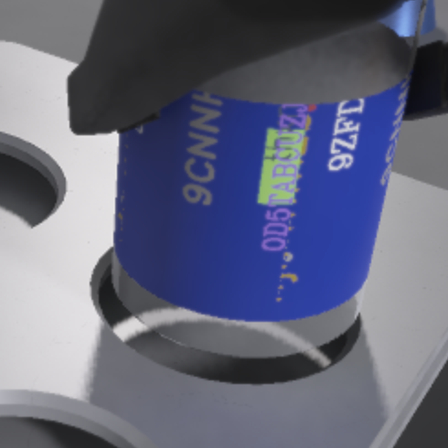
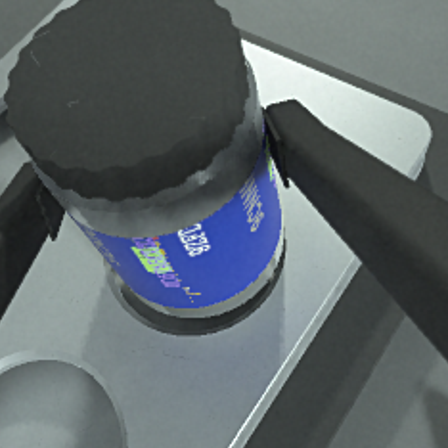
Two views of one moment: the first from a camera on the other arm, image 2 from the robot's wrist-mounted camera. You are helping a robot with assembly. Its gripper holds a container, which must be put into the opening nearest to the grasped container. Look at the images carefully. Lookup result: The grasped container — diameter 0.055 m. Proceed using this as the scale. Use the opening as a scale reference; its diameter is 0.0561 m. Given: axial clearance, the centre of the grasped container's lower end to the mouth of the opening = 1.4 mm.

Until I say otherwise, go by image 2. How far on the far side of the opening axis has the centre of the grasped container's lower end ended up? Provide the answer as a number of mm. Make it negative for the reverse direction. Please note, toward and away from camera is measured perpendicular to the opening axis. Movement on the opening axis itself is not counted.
1
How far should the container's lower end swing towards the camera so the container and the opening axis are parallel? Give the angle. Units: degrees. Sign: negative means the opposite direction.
-2
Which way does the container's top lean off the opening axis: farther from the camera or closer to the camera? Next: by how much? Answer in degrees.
Farther, 2°
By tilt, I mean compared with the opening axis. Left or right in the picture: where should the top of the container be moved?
Right
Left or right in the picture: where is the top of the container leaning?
Left
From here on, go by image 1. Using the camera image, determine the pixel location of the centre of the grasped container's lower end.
(234, 286)
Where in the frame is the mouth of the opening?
(224, 295)
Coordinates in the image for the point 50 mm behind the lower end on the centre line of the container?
(262, 78)
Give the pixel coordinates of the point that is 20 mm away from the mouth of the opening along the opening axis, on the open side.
(239, 219)
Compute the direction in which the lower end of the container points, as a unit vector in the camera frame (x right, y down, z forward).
[-0.02, 0.82, 0.57]
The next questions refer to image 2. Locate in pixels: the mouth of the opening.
(192, 242)
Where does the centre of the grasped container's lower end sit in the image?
(198, 236)
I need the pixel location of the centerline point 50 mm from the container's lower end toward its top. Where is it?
(159, 152)
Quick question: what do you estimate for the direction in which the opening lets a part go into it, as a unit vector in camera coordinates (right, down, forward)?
[0.20, 0.55, 0.81]
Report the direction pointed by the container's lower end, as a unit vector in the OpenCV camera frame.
[0.25, 0.56, 0.79]
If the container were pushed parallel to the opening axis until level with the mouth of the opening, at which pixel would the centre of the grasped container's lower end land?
(199, 238)
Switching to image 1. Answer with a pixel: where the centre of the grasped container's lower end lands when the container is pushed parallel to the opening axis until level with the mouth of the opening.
(233, 291)
